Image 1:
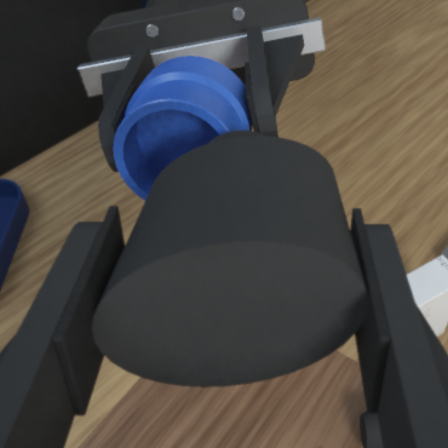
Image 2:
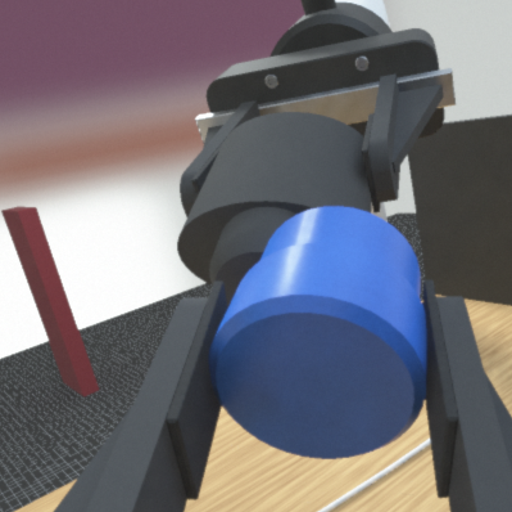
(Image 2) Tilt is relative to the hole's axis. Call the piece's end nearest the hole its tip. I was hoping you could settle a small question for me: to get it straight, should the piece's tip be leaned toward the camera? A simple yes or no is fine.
Yes
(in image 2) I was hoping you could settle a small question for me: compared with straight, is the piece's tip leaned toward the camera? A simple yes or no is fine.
No
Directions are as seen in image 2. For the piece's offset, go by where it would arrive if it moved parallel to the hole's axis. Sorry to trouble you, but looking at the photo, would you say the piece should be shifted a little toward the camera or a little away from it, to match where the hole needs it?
toward
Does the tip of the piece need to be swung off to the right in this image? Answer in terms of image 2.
No.
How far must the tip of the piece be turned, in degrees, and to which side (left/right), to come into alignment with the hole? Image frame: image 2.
5.0 degrees, left
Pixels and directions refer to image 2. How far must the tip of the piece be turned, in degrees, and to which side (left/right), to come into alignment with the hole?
5.0 degrees, left
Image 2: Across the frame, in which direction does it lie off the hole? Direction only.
left
